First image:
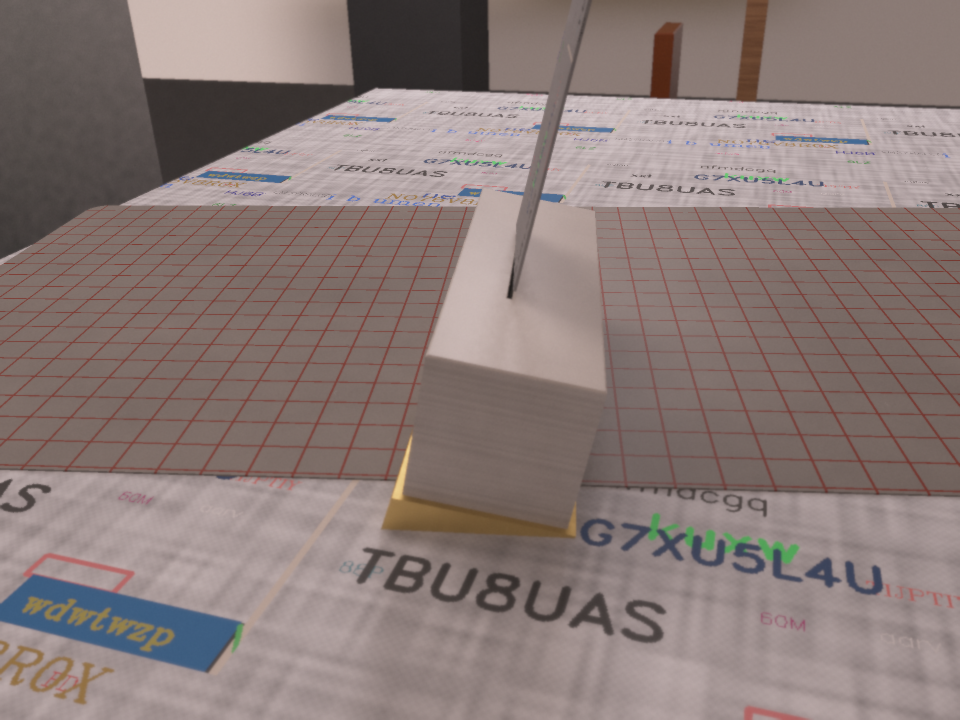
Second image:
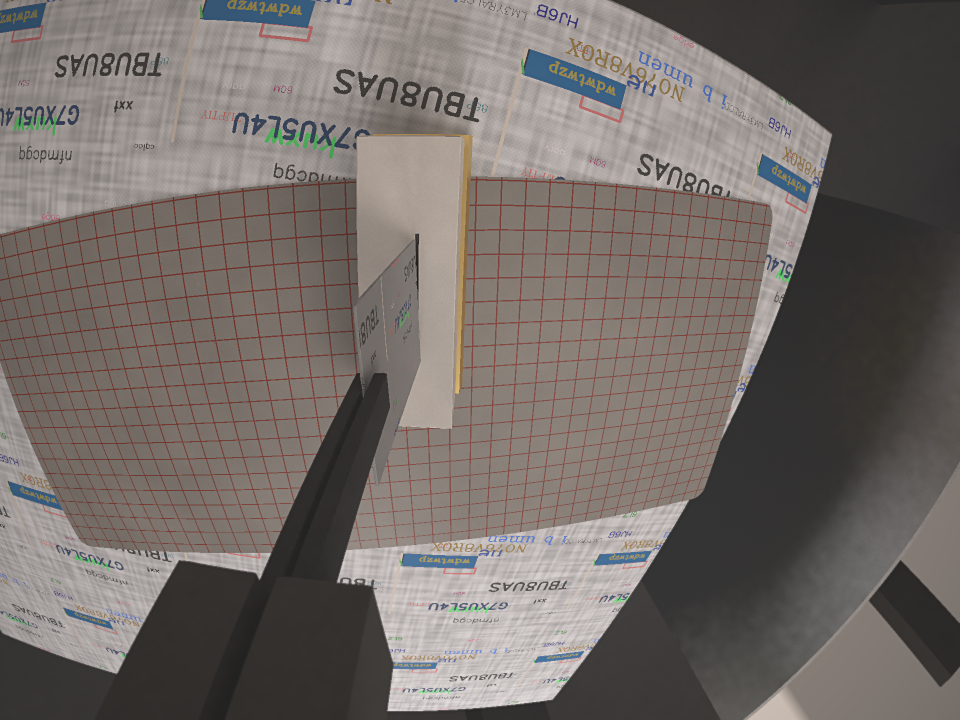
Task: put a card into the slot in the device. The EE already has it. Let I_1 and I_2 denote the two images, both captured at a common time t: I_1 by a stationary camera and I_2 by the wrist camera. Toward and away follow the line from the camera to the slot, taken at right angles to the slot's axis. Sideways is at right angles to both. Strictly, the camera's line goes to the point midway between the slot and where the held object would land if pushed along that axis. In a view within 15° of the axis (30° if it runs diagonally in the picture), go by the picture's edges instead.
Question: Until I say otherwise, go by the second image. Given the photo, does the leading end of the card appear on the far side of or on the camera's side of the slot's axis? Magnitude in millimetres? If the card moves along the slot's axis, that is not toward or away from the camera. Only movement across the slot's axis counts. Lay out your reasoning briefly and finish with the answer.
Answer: The second image: tip at [416, 302], slot at [416, 297]
The first image: tip at [516, 255], slot at [516, 261]
Let g be the gap along the axis, d the offset away from the second image's camera, and s the offset to the right in the second image
s ≈ 1.0 mm
In the second image it looks 1.9 mm out along the axis: 0.32 g + 0.95 d - 0.01 s = 1.9
In the first image it looks 1.9 mm out along the axis: 0.93 g + 0.34 d + 0.13 s = 1.9
Solving: g = 1.3 mm, d = 1.6 mm
Answer: 1.6 mm to the far side

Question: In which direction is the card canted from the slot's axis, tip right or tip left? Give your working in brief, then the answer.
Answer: Tip at [416, 302]
50 mm back along its center line: [392, 349]
If it were straight, that would be at [398, 350]
The difference has a component of 5.0 px left
At about 3.07 px/mm, that's 5.0 / 3.07 = 1.6 mm
Its rear end leans asin(1.6 / 50) = 2° that way, so its tip points right
Answer: Right

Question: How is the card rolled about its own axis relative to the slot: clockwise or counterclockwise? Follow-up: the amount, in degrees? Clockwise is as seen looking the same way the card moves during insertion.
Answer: 3 degrees counterclockwise

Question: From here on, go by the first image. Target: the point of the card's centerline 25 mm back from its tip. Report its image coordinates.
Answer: [536, 173]

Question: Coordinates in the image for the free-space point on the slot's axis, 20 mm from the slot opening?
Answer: [530, 196]

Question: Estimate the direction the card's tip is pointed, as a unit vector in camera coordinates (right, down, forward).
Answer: [-0.21, 0.86, 0.47]

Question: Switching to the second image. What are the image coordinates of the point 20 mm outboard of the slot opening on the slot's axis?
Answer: [409, 312]

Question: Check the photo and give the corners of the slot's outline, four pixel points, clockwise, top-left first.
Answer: [415, 235], [418, 235], [418, 354], [414, 354]

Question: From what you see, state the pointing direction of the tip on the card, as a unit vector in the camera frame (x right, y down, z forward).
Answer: [0.03, -0.42, 0.91]

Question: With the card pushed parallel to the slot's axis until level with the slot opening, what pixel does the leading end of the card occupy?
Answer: [417, 301]

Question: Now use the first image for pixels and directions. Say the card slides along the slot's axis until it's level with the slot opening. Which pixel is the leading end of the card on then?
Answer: [515, 259]
